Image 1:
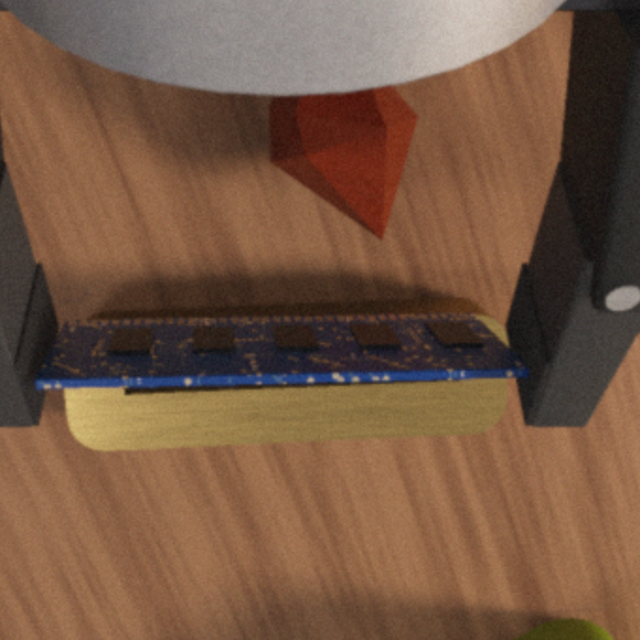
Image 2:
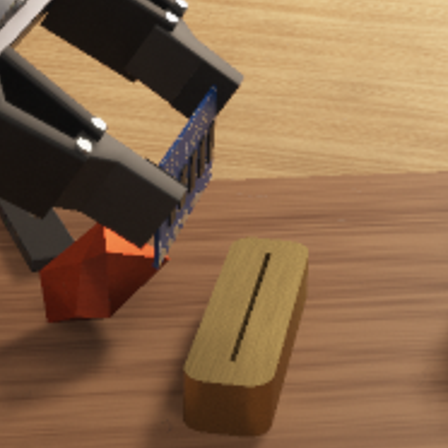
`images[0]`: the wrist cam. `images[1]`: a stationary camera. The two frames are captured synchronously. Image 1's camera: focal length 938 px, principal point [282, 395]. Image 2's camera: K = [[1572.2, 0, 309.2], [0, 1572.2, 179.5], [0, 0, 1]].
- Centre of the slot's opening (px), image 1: [292, 383]
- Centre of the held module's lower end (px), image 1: [272, 320]
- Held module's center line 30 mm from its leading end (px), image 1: [285, 369]
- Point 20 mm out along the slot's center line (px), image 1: [297, 412]
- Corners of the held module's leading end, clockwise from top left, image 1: [75, 320], [463, 312], [463, 320], [75, 328]
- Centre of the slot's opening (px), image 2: [251, 303]
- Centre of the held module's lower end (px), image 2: [184, 220]
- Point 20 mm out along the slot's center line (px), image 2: [253, 252]
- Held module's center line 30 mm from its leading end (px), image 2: [188, 136]
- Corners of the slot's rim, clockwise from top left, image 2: [265, 254], [270, 254], [235, 359], [230, 359]
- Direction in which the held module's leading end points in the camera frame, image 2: [-0.08, 0.92, 0.38]
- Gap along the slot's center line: 31.9 mm
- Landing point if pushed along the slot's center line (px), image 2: [183, 303]
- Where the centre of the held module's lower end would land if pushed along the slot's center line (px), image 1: [268, 286]
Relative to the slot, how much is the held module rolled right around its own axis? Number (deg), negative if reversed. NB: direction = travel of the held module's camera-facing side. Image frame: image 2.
-2
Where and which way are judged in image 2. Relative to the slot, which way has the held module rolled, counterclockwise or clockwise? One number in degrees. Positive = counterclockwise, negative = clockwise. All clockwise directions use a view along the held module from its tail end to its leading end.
-2
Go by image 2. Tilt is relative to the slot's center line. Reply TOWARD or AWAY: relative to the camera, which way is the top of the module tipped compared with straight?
AWAY
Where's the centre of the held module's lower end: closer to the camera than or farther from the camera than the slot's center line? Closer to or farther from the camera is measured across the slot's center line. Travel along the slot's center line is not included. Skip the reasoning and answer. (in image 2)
Closer
